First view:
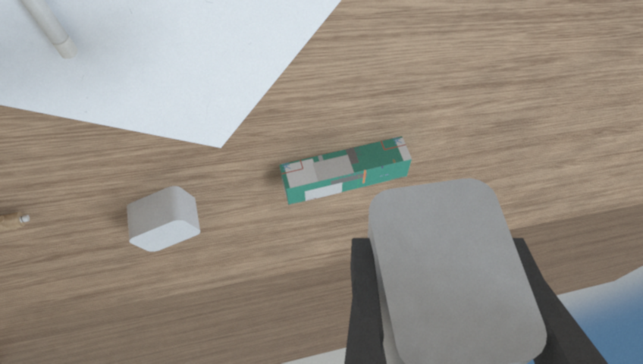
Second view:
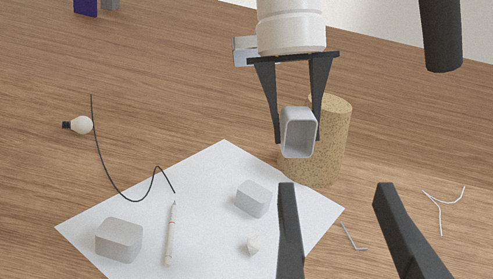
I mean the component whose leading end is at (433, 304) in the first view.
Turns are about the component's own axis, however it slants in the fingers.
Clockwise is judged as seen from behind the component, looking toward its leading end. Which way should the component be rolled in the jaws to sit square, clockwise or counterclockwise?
clockwise
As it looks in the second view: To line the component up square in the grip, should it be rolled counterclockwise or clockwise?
counterclockwise
